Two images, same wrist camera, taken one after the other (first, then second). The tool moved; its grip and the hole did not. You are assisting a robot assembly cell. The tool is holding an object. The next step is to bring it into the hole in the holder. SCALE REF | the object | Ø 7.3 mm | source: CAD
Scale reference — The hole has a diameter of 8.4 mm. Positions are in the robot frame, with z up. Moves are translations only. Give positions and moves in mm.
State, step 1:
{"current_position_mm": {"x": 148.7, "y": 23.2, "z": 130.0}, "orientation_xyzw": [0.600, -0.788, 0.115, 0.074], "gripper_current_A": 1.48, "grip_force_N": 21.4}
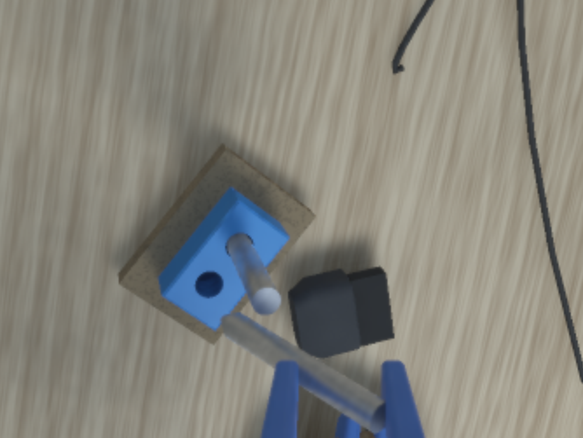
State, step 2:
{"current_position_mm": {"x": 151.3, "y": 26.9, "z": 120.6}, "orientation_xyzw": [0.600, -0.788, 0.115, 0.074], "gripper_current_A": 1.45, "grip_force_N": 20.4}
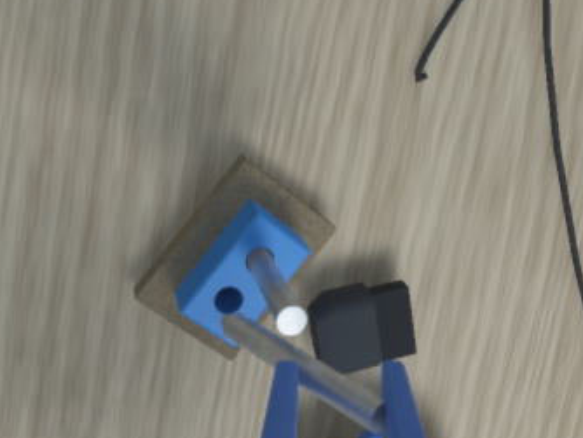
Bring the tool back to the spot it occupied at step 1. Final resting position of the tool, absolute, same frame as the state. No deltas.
{"x": 148.7, "y": 23.2, "z": 130.0}
